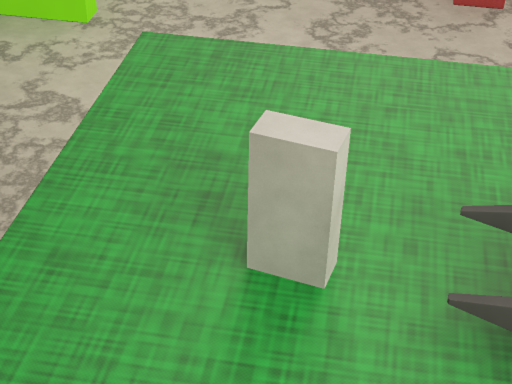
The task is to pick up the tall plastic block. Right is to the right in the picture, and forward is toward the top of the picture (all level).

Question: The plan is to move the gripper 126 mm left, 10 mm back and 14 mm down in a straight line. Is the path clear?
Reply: No
